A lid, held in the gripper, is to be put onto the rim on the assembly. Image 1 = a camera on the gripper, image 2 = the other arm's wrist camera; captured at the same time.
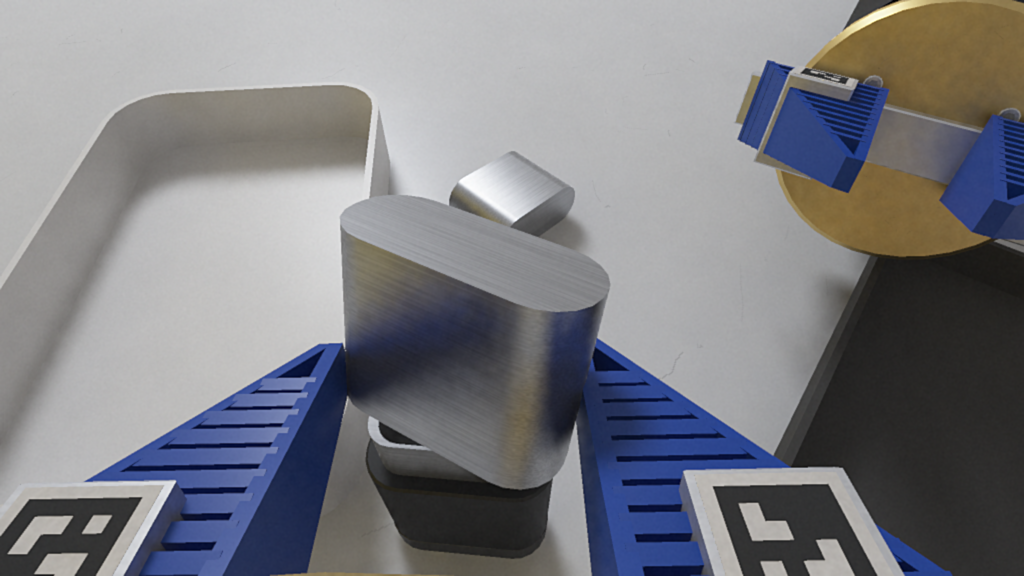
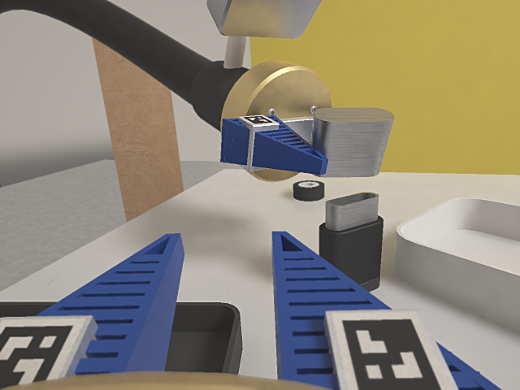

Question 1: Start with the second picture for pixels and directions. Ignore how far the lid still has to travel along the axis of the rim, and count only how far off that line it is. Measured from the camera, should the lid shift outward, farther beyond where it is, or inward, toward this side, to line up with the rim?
Inward
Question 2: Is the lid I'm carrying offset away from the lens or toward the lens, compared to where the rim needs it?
It's offset away from the lens.
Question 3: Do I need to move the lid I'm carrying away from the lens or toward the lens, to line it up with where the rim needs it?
I need to move it toward the lens.
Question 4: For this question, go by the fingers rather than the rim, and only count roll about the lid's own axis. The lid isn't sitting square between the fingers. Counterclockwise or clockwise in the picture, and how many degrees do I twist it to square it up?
Counterclockwise, 29°
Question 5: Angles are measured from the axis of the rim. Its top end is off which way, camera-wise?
Toward the camera.
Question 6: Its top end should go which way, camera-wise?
Away from the camera.
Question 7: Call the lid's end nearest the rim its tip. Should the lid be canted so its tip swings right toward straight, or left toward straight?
Right
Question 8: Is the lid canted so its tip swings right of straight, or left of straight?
Left
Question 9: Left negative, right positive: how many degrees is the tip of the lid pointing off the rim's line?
-8°
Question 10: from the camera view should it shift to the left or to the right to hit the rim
to the right
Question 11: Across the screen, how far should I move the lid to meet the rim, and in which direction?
6 mm to the right
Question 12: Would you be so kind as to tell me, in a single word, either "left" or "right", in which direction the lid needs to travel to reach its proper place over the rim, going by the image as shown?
right
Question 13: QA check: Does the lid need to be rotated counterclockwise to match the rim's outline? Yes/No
Yes
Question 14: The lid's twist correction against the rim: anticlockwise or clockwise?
The twist correction is anticlockwise.
